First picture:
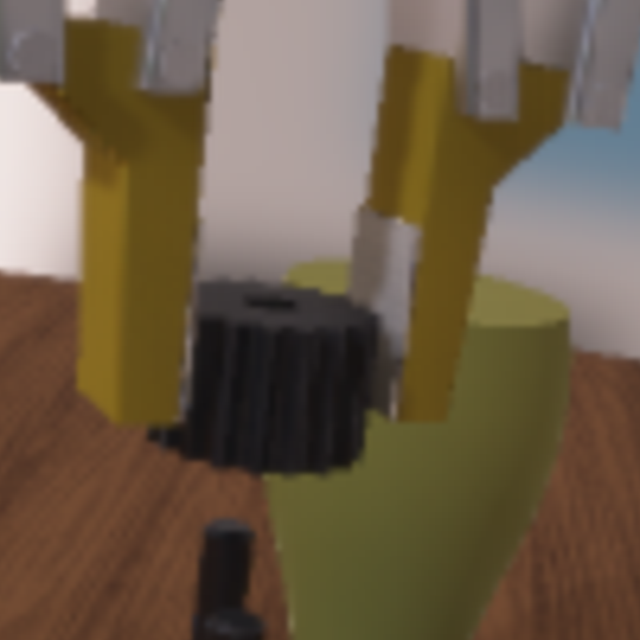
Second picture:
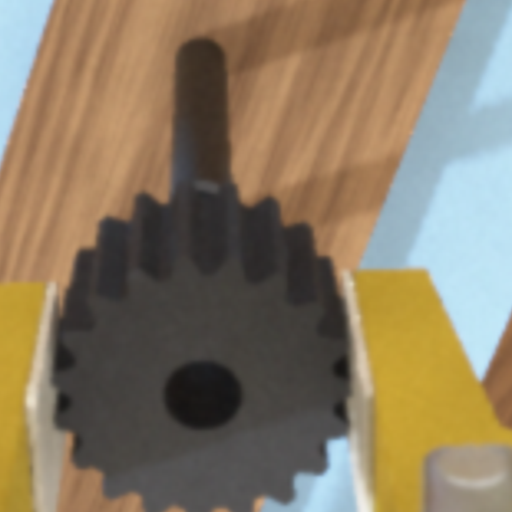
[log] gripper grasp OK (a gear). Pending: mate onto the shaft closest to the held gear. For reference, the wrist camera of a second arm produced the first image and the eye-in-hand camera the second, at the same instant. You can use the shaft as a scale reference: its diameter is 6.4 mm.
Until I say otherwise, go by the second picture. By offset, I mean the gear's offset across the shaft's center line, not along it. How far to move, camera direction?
4.2 mm toward the camera.
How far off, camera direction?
4.2 mm too far from the camera.
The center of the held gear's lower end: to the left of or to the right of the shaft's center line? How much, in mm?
right, 0.1 mm
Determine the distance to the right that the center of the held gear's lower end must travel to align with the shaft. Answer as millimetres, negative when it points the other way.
-0.1
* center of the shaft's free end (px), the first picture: [229, 525]
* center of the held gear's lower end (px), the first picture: [254, 442]
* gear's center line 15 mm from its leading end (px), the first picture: [269, 315]
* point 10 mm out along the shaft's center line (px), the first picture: [238, 446]
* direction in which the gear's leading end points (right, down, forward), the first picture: [-0.11, 0.94, 0.33]
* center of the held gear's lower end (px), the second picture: [202, 307]
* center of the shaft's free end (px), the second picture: [201, 213]
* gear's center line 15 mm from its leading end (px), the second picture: [202, 387]
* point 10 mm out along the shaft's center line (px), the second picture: [201, 256]
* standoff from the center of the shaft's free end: 11.9 mm
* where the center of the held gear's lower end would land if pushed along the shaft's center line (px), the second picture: [202, 253]
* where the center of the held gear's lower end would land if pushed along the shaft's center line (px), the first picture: [243, 538]
